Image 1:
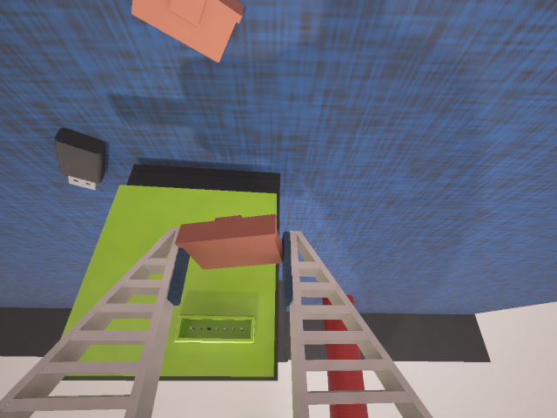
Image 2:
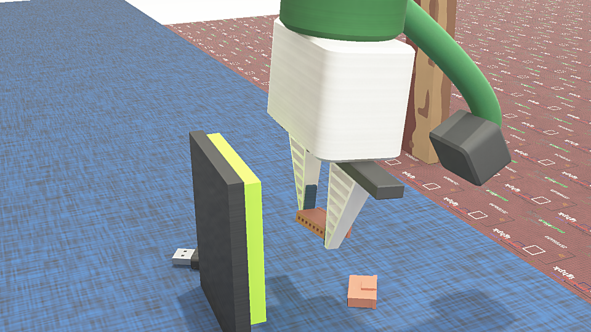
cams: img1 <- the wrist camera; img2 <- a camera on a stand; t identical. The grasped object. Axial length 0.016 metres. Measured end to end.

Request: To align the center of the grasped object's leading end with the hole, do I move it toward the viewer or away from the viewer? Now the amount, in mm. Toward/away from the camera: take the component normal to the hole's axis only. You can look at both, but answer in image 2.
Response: Away, 0.4 mm
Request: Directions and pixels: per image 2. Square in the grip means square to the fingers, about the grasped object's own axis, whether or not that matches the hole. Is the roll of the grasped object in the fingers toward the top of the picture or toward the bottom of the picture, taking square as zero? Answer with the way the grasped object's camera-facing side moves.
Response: Up
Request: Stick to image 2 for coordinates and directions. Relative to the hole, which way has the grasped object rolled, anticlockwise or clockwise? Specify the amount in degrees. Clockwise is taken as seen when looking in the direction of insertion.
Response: Anticlockwise, 1°
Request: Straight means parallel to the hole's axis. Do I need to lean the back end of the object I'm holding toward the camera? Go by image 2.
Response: Yes.
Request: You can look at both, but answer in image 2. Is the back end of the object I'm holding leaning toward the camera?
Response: No.
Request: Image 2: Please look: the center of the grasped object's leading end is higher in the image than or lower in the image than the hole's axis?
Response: Lower
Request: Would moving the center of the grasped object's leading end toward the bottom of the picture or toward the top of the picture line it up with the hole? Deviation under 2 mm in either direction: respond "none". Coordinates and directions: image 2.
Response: Up
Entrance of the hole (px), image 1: (215, 328)
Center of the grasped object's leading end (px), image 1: (243, 258)
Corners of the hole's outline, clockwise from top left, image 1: (181, 318), (251, 319), (250, 338), (178, 337)
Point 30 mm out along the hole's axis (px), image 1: (199, 321)
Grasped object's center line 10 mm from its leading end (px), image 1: (232, 240)
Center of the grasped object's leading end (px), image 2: (310, 225)
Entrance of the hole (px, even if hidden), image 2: (251, 193)
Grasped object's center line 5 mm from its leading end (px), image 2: (318, 224)
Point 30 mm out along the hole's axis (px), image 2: (309, 183)
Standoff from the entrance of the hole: 26.3 mm
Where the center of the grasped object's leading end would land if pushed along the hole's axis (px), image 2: (258, 234)
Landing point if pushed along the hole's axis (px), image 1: (245, 278)
